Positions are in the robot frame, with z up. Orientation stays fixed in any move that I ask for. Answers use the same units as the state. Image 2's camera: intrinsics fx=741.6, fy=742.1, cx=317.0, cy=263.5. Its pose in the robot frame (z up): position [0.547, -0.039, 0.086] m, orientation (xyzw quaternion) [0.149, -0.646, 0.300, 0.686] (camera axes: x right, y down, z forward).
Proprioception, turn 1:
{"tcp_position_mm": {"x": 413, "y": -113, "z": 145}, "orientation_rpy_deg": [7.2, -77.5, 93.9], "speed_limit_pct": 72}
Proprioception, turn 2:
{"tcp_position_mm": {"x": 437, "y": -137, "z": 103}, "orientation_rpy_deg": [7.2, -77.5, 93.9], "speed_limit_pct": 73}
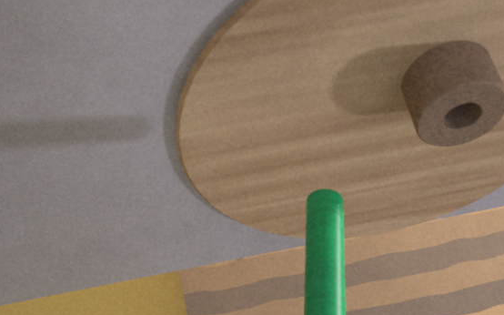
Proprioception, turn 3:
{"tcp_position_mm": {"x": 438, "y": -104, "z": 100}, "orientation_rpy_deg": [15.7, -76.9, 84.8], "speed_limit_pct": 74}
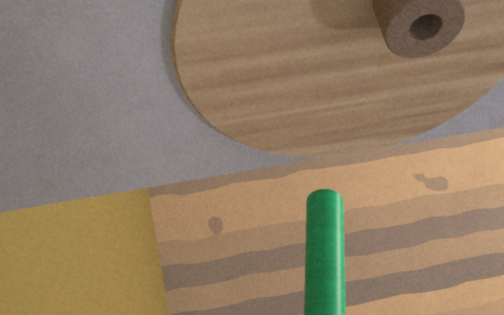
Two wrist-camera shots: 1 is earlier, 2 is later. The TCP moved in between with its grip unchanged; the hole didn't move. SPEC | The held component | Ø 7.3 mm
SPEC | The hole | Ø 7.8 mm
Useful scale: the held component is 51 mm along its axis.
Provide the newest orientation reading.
[15.7, -76.9, 84.8]
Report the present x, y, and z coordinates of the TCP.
{"x": 438, "y": -104, "z": 100}
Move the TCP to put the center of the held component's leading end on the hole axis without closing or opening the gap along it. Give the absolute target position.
{"x": 437, "y": -104, "z": 133}
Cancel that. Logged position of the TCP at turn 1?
{"x": 413, "y": -113, "z": 145}
